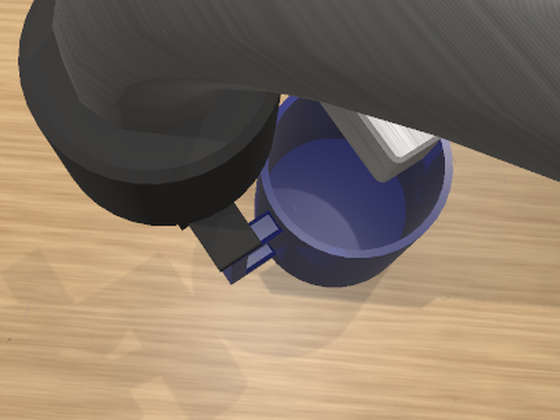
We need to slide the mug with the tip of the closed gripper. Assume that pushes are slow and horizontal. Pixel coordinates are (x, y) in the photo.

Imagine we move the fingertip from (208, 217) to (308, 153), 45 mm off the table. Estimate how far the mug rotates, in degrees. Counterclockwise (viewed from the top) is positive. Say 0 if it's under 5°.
-34
